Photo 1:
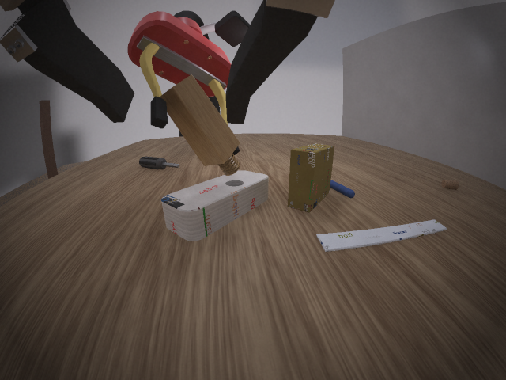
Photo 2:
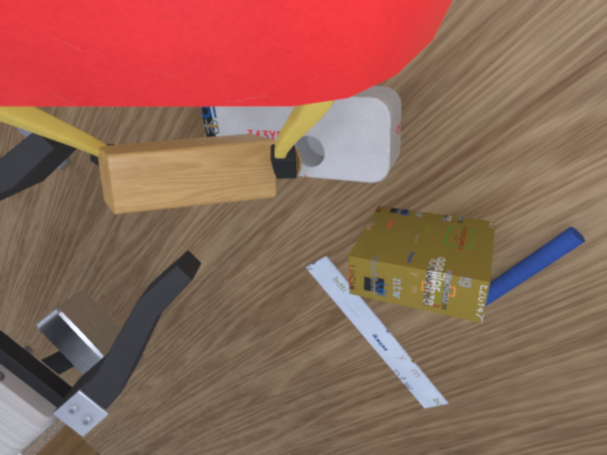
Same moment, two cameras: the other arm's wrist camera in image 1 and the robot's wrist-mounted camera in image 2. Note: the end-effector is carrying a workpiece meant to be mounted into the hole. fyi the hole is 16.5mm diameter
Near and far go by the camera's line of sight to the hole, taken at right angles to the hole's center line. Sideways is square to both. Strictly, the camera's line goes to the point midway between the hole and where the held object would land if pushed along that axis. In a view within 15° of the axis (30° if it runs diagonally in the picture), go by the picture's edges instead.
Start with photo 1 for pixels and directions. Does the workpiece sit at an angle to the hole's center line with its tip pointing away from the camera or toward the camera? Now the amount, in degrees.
Away, 18°
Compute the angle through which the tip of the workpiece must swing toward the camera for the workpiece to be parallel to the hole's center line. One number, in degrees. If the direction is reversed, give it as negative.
+18
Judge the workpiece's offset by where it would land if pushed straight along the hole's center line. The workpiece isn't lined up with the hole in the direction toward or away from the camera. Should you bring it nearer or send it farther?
Farther
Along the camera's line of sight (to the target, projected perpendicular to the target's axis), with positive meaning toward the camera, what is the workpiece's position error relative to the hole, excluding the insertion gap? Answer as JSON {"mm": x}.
{"mm": 3}
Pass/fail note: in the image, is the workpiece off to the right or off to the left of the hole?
Off to the left
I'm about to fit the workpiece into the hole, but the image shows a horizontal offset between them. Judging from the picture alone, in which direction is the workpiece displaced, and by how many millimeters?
Left, 1 mm.
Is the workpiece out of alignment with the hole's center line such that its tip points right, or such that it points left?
Right
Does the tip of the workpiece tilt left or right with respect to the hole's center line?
Right
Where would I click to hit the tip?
(232, 169)
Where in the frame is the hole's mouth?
(234, 183)
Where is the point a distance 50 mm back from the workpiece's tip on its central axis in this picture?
(198, 121)
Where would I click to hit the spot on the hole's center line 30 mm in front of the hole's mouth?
(233, 149)
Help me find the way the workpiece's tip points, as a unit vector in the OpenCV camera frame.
[0.46, 0.67, 0.58]
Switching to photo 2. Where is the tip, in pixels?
(293, 161)
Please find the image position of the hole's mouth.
(309, 151)
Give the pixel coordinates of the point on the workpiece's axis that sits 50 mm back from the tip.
(191, 171)
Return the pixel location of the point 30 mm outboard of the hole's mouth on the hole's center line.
(282, 174)
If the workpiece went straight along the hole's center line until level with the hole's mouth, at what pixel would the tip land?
(304, 152)
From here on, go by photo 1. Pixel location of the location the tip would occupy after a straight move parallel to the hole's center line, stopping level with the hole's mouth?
(233, 184)
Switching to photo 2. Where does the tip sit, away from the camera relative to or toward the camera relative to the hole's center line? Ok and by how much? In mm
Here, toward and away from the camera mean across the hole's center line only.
Away, 3 mm
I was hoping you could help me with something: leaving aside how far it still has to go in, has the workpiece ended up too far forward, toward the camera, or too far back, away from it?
back
